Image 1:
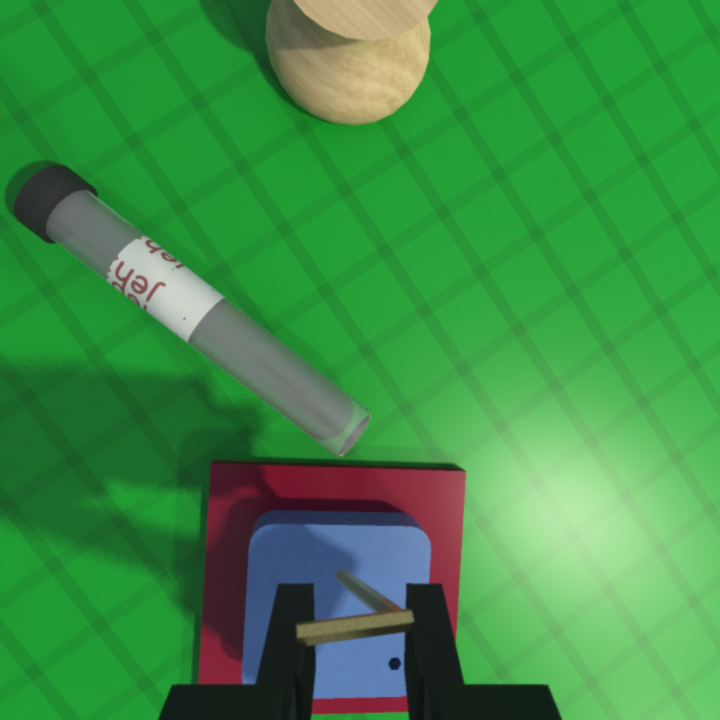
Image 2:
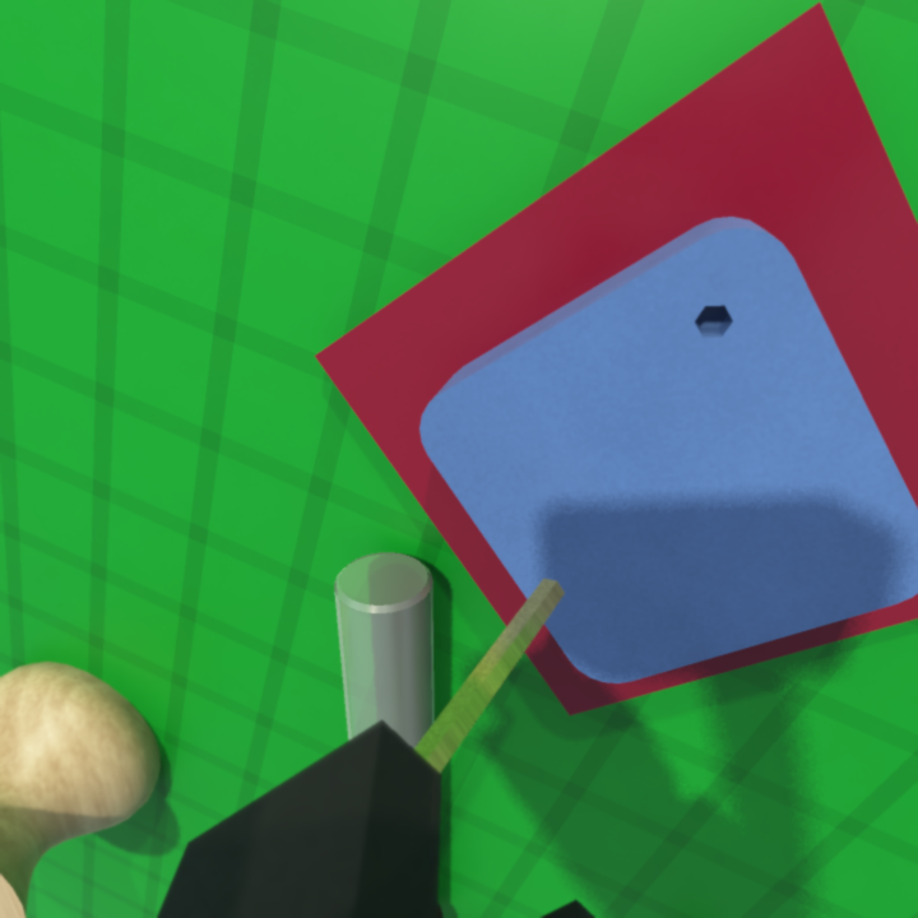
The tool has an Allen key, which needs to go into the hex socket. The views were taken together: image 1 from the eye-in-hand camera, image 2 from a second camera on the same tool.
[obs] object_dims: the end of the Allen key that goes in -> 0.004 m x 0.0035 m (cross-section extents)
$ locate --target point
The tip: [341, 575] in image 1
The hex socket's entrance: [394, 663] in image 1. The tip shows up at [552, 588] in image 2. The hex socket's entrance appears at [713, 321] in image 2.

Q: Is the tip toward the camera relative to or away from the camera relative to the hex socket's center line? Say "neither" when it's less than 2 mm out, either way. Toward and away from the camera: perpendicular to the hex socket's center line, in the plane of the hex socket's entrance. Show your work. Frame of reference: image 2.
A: Image 2: tip at [552, 588], hex socket at [713, 321]
Image 1: tip at [341, 575], hex socket at [394, 663]
Let g be the gap along the axis, d the offset away from image 2's camera, and s the offset to the right in image 2
s ≈ -17.6 mm
In image 2 it looks 27.1 mm out along the axis: 0.25 g + 0.89 d + 0.39 s = 27.1
In image 1 it looks -25.7 mm out along the axis: 0.55 g - 0.66 d + 0.51 s = -25.7
Solving: g = 11.5 mm, d = 34.9 mm
Answer: Away

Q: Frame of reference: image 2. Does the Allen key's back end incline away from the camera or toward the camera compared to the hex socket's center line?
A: Away

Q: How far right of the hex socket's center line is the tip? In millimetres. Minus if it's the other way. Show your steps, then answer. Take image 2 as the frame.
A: Tip at [552, 588], hex socket at [713, 321]
Gap along the axis ≈ 11.7 mm
Pushed straight in, it lands at [562, 544]
Its miss has a component of 130.2 px left
Scale that way ≈ 7.39 px/mm
Offset = 130.2 / 7.39 = 17.6 mm
Answer: -17.6

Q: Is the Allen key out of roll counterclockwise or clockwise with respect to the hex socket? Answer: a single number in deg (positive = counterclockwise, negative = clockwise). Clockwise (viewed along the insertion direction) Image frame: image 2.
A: 4
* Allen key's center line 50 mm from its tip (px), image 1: [391, 613]
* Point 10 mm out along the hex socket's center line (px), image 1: [400, 684]
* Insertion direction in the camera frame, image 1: [-0.12, -0.02, 0.99]
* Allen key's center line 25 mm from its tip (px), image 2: [457, 718]
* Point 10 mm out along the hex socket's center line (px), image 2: [720, 342]
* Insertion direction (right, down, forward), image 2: [0.26, -0.42, 0.87]
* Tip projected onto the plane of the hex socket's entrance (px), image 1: [338, 558]
